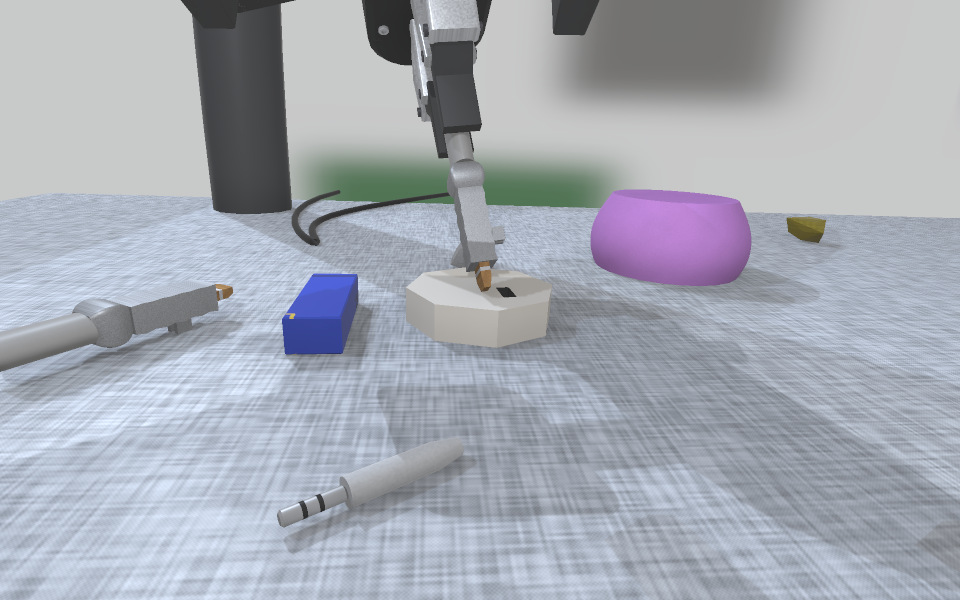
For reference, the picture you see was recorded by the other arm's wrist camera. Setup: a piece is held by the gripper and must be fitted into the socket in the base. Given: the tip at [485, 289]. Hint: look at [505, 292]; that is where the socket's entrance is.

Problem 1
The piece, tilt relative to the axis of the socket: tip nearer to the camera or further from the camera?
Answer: Nearer
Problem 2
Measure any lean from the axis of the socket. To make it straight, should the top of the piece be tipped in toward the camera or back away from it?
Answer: It should be tipped 28.1 degrees in toward the camera.
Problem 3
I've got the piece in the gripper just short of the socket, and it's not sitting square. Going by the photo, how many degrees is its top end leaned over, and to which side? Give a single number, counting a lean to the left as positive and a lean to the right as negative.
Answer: 13.6°
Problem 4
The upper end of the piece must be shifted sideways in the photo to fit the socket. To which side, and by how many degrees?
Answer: Right, 13.6°
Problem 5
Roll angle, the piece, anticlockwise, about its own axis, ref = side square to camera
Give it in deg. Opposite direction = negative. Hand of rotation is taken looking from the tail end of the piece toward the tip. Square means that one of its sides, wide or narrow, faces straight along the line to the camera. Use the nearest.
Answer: +12.1
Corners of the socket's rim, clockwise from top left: [495, 287], [508, 287], [517, 297], [503, 297]
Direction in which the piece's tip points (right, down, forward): [0.18, 0.97, -0.17]
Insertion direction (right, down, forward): [-0.04, 0.95, 0.31]
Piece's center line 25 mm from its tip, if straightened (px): [488, 228]
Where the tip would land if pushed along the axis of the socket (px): [485, 294]
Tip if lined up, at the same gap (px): [506, 286]
